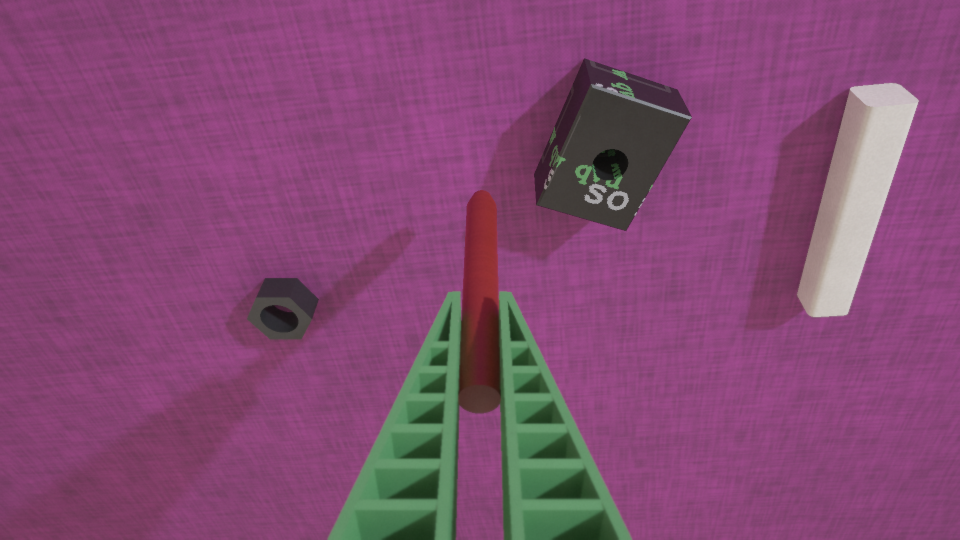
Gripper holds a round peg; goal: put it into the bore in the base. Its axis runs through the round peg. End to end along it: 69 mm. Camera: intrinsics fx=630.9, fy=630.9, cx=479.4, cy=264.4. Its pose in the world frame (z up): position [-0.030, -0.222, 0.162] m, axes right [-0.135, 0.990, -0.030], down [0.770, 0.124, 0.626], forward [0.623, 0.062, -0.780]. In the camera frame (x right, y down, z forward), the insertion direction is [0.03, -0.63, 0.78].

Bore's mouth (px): (610, 165)
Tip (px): (481, 198)
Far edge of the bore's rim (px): (610, 180)
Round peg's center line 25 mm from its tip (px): (481, 254)
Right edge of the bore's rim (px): (628, 163)
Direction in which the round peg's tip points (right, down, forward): [0.01, -0.61, 0.79]
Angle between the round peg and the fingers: 1°
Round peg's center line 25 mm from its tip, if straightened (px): (478, 255)
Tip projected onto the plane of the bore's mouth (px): (481, 196)
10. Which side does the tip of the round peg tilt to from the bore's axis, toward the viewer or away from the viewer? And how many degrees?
1° away
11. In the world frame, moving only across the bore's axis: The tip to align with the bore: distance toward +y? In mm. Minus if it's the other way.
31.5
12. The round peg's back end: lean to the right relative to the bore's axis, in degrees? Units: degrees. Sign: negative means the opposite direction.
1
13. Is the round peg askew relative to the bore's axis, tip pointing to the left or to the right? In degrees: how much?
1° left
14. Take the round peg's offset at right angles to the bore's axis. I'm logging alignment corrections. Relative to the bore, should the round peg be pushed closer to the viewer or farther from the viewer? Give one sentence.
It should be pushed closer to the viewer.
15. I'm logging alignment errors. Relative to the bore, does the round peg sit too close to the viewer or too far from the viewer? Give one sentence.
It sits too far from the viewer.
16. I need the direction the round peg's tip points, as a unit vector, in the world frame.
[0.02, -0.02, -1.00]
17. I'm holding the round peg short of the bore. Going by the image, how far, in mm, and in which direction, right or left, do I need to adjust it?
34.3 mm, right
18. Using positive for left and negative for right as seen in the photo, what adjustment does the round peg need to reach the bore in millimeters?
-34.3 mm
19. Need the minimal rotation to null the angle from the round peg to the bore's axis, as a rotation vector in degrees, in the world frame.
[1, 1, 0]
